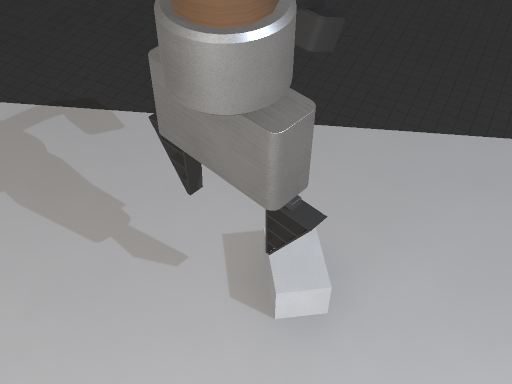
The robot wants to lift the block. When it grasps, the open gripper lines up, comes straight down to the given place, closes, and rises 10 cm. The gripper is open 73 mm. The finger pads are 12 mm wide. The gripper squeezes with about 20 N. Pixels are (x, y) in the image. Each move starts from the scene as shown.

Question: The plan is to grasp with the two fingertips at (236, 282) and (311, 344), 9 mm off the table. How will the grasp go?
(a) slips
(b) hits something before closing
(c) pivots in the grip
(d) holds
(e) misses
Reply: a

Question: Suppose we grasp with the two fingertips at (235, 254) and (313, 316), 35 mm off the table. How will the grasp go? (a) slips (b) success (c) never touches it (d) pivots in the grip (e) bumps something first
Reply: c

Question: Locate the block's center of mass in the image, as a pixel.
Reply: (295, 269)

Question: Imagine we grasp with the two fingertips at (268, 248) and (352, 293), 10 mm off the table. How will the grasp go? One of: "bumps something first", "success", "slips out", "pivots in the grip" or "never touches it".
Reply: bumps something first

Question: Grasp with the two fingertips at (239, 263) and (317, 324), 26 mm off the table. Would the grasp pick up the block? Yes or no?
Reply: No

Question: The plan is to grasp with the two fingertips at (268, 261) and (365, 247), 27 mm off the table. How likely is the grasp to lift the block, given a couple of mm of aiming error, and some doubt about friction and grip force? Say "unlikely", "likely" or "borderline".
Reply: borderline

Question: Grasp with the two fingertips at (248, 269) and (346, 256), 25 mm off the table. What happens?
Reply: It's held firmly, and lifts cleanly.

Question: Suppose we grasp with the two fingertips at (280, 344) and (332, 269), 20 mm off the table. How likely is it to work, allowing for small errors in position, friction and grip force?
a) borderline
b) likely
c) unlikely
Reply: c

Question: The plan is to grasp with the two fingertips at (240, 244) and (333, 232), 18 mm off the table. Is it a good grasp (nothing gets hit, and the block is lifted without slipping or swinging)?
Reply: Yes

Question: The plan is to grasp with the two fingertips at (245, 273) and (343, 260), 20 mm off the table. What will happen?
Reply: It's held firmly, and lifts cleanly.
